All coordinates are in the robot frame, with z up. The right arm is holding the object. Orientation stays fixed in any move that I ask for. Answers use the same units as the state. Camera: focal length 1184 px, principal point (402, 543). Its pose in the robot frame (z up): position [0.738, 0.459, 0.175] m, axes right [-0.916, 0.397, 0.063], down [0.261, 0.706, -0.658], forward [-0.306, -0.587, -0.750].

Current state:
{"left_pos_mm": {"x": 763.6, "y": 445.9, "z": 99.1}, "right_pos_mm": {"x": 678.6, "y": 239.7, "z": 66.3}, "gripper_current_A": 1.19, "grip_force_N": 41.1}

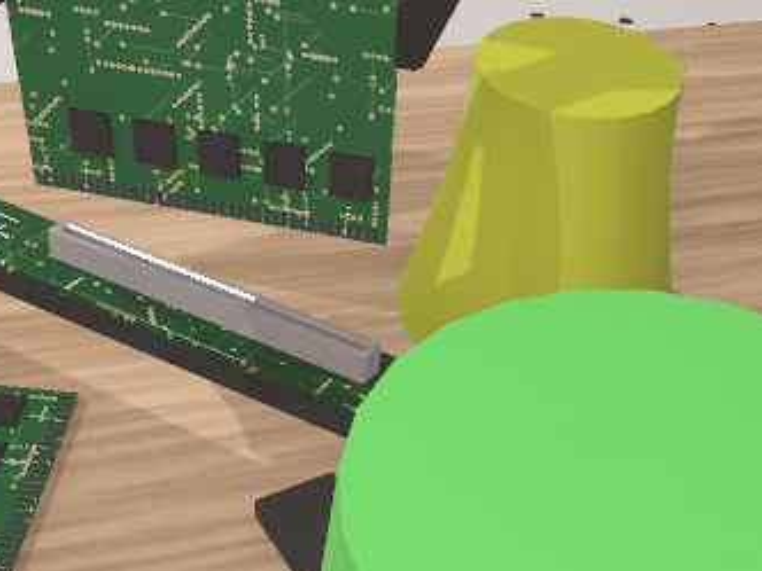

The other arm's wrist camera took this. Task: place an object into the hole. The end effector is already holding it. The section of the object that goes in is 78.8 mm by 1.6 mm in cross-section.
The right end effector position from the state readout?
{"x": 678.6, "y": 239.7, "z": 66.3}
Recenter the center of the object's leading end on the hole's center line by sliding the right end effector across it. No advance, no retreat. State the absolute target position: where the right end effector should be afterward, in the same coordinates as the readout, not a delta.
{"x": 680.7, "y": 245.8, "z": 66.7}
